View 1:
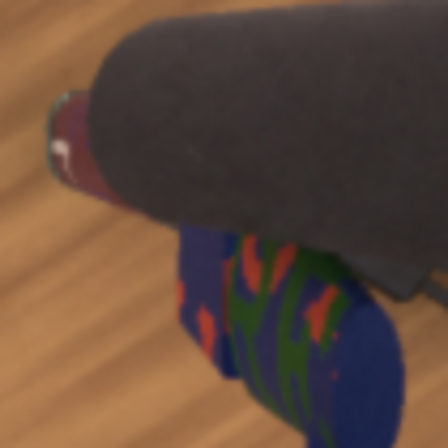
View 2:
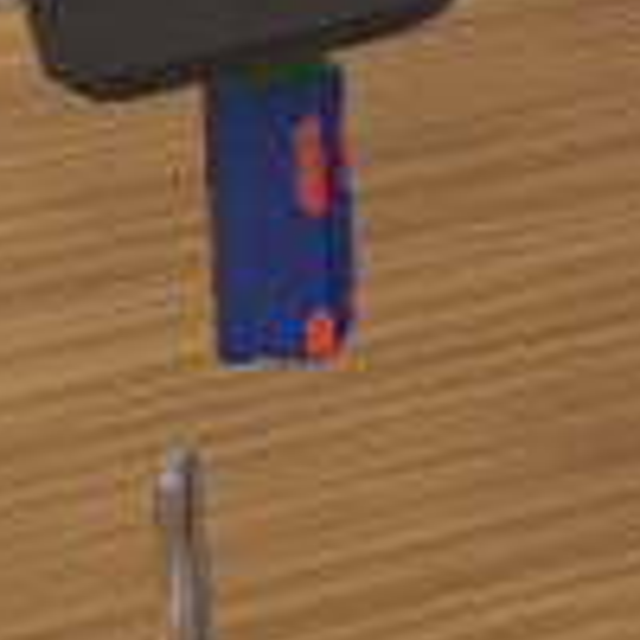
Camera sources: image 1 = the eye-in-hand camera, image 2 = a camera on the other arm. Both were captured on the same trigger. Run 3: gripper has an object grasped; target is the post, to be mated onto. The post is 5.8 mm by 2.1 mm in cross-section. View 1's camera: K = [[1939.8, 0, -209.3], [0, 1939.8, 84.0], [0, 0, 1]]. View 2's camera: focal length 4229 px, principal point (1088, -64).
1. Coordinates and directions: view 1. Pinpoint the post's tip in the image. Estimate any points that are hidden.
(292, 185)
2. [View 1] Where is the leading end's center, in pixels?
(223, 251)
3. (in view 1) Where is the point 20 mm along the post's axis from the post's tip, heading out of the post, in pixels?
(368, 201)
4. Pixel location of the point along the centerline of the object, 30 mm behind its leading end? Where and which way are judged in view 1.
(334, 358)
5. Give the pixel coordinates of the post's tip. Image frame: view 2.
(174, 459)
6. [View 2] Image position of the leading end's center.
(288, 346)
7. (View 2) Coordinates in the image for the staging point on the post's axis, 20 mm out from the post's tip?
(146, 111)
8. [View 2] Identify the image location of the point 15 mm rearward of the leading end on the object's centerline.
(273, 83)
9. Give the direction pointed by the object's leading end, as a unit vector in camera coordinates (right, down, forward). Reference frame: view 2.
[0.04, 1.00, 0.09]
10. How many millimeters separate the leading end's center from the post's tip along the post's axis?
5 mm
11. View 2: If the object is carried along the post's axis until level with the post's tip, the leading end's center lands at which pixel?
(295, 429)
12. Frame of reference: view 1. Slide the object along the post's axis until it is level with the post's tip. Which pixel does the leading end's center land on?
(209, 246)
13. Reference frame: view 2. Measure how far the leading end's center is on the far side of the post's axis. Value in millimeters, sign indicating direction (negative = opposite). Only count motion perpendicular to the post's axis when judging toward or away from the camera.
+3
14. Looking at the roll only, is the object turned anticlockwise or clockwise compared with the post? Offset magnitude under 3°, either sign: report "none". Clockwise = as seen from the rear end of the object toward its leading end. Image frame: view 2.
none
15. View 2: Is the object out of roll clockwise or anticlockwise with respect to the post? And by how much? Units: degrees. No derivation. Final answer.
clockwise, 1°
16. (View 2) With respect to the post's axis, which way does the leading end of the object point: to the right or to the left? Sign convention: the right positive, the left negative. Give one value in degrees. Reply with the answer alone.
-1
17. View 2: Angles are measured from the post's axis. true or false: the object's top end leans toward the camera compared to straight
false
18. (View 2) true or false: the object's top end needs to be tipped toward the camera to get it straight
true
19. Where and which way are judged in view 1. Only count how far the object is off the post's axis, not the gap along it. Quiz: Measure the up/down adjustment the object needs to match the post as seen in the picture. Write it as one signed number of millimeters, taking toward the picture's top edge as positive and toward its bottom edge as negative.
+5 mm
